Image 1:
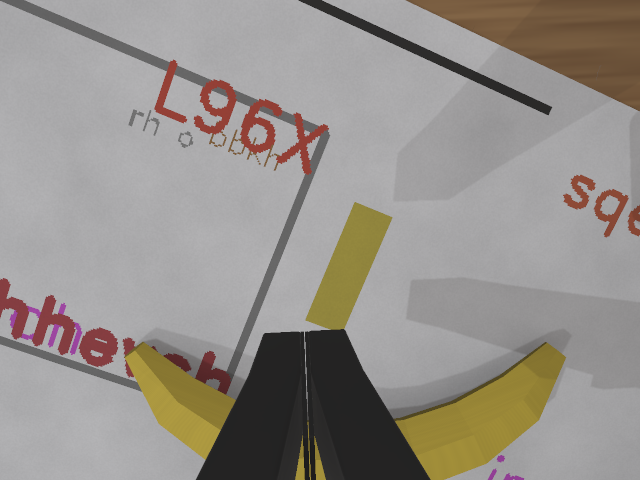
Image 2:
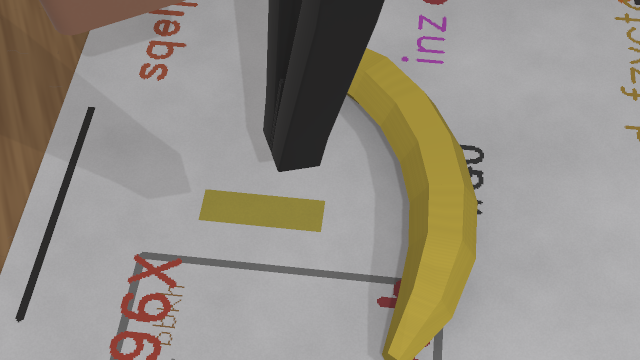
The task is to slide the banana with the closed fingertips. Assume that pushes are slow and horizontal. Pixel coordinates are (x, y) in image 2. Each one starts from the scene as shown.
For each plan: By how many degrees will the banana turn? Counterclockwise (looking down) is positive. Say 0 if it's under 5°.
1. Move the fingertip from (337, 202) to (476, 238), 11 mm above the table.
26
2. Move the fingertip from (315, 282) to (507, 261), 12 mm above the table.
33
